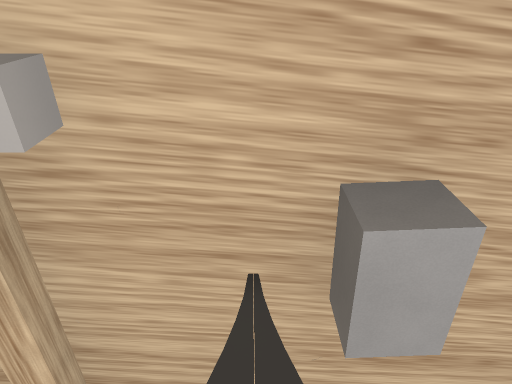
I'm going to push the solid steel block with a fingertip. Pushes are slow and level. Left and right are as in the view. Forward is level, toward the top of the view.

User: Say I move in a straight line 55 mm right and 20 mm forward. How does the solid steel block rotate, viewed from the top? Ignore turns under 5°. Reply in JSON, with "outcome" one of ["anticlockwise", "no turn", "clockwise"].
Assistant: {"outcome": "clockwise"}

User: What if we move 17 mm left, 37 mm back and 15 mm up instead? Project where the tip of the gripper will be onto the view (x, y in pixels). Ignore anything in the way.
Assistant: (215, 366)

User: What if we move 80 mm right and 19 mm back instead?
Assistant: (435, 306)

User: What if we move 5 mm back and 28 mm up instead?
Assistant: (254, 343)

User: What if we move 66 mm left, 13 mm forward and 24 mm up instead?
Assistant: (52, 299)

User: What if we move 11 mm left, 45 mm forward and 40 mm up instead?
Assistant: (207, 256)
